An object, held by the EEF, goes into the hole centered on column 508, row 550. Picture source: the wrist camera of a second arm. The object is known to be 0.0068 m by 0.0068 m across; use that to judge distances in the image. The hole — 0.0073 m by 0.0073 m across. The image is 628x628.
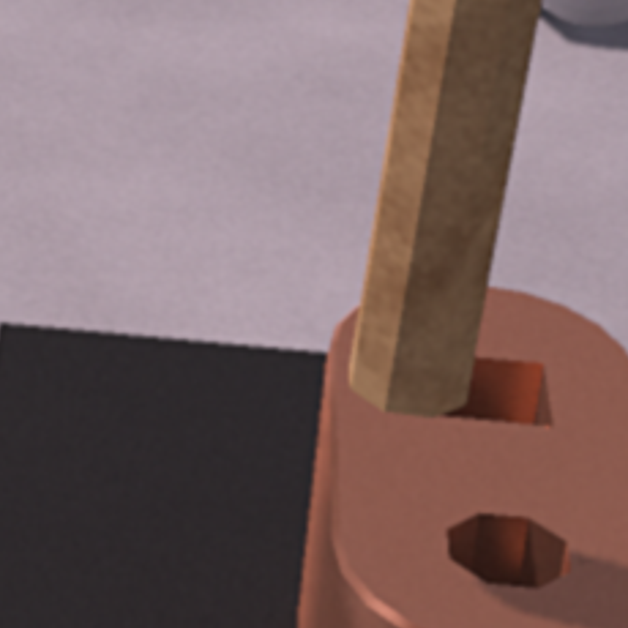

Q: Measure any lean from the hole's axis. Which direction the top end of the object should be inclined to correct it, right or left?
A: It should be inclined to the left.
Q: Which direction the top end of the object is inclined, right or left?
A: It is inclined to the right.
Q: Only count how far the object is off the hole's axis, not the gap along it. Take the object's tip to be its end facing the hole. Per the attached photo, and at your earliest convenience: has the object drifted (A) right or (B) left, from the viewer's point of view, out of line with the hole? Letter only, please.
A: B
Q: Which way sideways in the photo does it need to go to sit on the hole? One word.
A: right
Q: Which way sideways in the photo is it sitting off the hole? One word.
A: left
